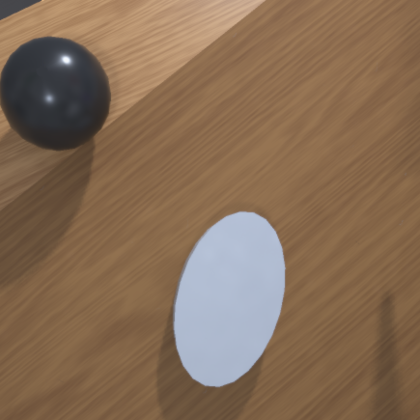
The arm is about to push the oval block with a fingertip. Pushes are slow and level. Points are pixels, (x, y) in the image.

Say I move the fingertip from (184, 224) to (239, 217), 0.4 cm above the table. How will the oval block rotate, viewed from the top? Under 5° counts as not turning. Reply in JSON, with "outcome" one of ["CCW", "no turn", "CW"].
{"outcome": "CW"}

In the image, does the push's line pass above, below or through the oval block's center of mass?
Above it

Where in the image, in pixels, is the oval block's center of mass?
(226, 296)
